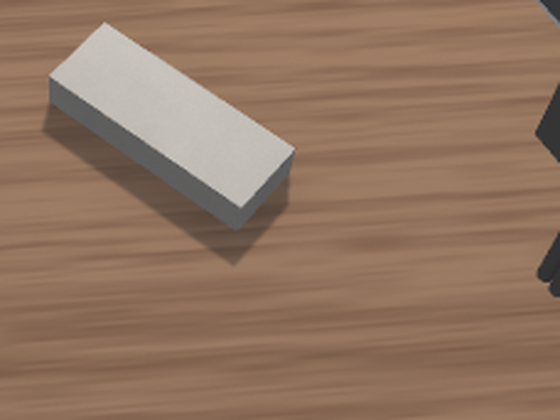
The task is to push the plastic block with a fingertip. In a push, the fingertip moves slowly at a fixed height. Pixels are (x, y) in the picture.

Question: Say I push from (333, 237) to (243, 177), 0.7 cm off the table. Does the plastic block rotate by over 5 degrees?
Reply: No
